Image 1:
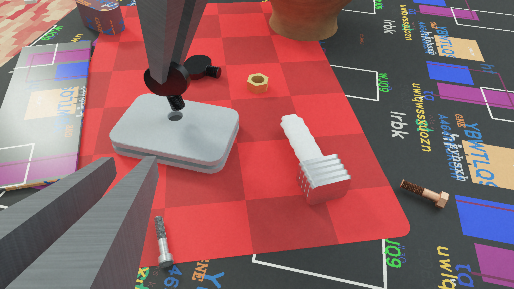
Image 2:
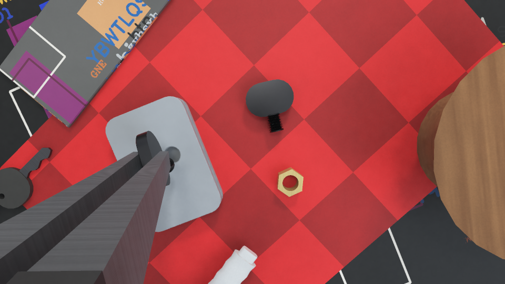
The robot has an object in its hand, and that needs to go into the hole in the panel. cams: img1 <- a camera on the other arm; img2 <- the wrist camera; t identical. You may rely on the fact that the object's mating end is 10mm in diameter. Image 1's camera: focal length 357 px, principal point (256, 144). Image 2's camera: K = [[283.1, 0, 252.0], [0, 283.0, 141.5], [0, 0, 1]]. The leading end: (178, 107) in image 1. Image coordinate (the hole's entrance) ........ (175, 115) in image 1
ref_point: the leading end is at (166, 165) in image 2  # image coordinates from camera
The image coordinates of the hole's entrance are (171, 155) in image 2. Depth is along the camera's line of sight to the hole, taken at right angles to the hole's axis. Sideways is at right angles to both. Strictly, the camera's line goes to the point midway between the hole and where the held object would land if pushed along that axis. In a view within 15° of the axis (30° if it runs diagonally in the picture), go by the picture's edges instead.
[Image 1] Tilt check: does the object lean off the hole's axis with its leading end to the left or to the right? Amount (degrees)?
12° right
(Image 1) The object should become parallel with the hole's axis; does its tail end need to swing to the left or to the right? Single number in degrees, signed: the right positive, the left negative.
12
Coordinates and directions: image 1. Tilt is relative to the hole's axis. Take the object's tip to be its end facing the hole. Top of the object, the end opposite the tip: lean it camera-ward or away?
Camera-ward
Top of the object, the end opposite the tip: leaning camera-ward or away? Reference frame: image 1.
Away
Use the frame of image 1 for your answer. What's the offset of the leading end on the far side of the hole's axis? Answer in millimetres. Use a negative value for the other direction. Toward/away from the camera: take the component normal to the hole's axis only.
-4.0
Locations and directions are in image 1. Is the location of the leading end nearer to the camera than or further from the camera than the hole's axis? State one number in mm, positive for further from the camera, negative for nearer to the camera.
-4.0
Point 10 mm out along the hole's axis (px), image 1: (173, 105)
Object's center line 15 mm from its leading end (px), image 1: (170, 88)
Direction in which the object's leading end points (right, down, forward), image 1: [0.22, 0.78, 0.58]
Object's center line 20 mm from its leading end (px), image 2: (154, 160)
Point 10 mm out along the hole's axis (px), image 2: (166, 157)
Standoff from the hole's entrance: 10.3 mm
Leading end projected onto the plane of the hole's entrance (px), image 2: (171, 163)
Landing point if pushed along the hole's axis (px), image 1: (180, 118)
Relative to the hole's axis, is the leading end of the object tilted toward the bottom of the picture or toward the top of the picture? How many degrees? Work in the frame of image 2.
16° down
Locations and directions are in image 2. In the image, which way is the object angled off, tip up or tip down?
Tip down
